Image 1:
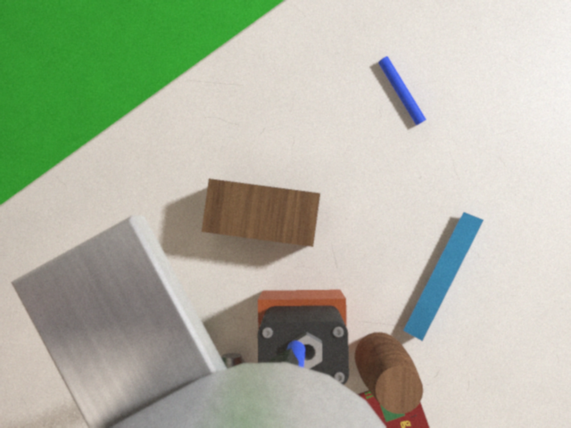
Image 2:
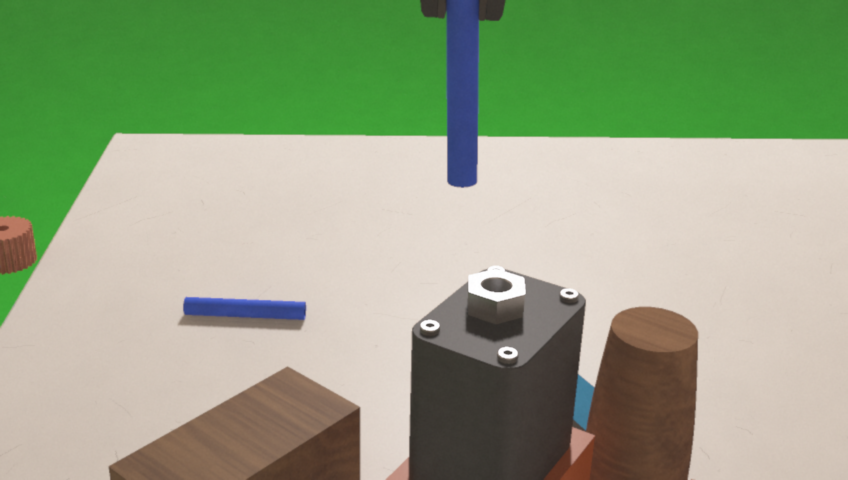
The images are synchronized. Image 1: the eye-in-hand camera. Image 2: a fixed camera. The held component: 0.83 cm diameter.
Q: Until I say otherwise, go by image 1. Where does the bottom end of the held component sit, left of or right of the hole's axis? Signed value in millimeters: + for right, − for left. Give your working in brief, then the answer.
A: Tip at [296, 349], hole at [307, 352]
Gap along the axis ≈ 31.7 mm
Pushed straight in, it lands at [296, 334]
Its miss has a component of 10.7 px left
Scale that way ≈ 1.9 px/mm
Offset = 10.7 / 1.9 = 5.6 mm
Answer: -5.6

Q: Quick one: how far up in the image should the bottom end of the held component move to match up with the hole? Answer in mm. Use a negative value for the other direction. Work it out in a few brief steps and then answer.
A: Tip at [296, 349], hole at [307, 352]
Gap along the axis ≈ 31.7 mm
Pushed straight in, it lands at [296, 334]
Its miss has a component of 18.3 px up in the image
Scale that way ≈ 1.91 px/mm
Offset = 18.3 / 1.91 = 9.6 mm
Answer: -9.6
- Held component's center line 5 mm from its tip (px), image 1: [295, 352]
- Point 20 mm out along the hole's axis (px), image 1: [307, 363]
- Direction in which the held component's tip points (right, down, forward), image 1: [0.06, 0.04, 1.00]
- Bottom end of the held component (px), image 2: [462, 181]
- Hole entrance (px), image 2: [496, 284]
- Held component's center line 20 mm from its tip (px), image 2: [462, 112]
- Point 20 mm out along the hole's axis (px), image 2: [500, 221]
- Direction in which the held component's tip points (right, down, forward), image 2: [0.01, 0.89, 0.46]
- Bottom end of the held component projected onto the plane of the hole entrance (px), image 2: [457, 282]
